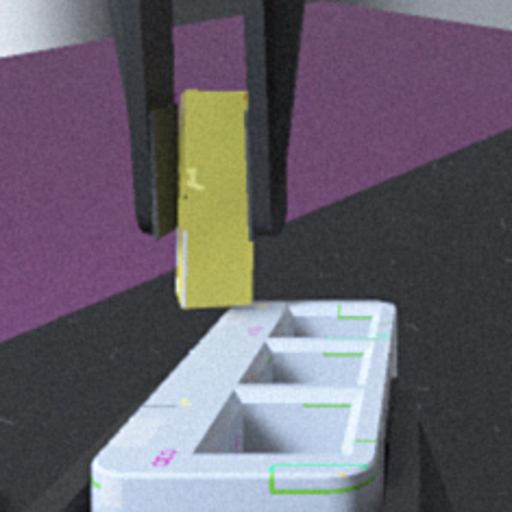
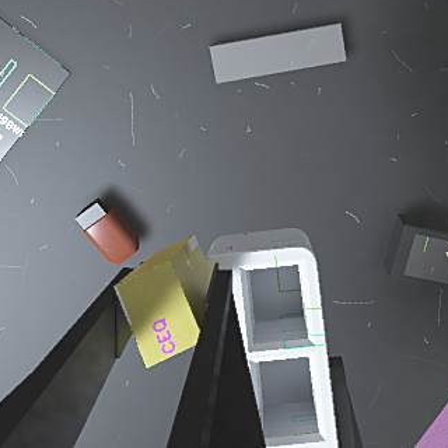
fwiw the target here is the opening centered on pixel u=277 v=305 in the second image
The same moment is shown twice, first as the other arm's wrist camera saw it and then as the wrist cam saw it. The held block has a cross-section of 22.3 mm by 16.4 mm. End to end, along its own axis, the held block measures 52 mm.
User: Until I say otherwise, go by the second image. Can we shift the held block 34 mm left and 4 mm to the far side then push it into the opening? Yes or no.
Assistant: No. That move goes the wrong way. Swing the held block's rear end 2.5° to the far side, pivoting on its tip. Roll it 18.6° clockwise, as seen from its rear end. Move the held block 34 mm right and 4 mm to the far side. Then push it straight in.
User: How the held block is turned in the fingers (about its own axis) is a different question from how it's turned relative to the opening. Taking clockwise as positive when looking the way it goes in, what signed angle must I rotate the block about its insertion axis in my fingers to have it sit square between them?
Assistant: 25.4°
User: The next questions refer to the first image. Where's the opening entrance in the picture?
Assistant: (328, 320)
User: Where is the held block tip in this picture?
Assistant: (212, 298)
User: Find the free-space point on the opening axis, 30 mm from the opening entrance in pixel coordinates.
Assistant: (328, 193)
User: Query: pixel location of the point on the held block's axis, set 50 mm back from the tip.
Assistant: (216, 100)
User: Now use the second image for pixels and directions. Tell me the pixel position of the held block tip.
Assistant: (186, 273)
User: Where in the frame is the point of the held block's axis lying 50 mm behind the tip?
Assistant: (159, 311)
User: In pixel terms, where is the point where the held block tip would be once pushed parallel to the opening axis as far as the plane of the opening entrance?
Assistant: (186, 272)
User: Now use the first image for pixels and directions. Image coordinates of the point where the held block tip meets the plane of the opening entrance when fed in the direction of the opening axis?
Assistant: (212, 305)
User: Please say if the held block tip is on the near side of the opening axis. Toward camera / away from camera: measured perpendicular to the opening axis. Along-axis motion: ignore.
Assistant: no
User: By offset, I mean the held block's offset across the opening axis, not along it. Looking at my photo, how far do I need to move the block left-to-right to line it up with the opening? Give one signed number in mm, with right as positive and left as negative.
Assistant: +28 mm
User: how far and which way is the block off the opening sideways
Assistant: 28 mm left
